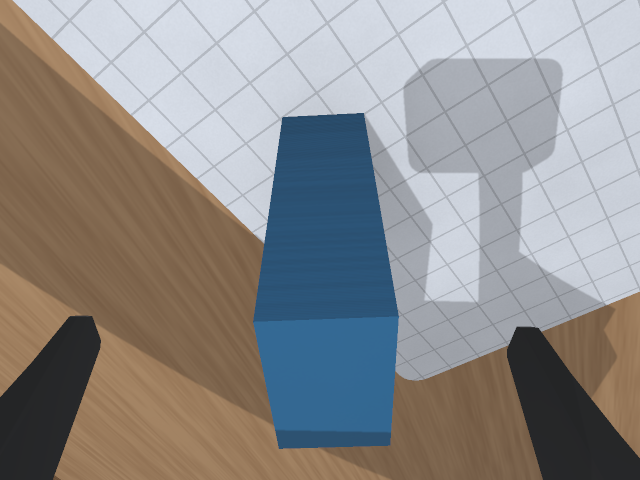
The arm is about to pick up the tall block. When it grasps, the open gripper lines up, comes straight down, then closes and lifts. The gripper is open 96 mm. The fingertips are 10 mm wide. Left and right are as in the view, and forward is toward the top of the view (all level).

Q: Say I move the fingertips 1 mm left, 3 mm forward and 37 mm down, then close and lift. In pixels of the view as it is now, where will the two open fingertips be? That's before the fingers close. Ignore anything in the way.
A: (135, 221) and (470, 231)

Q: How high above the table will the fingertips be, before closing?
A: 49 mm

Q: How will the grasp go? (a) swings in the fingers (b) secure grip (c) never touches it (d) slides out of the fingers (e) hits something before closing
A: b

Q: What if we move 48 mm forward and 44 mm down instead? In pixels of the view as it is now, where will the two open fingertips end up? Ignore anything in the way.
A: (105, 55) and (503, 69)

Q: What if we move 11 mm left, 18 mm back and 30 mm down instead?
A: (112, 292) and (429, 300)

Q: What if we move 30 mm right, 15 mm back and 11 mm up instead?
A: (228, 409) and (638, 418)

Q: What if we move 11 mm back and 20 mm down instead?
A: (134, 302) and (479, 310)

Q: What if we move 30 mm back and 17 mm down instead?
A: (146, 354) and (469, 362)

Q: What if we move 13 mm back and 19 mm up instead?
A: (82, 437) and (523, 445)

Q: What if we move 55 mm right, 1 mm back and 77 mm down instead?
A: (332, 164) and (599, 173)
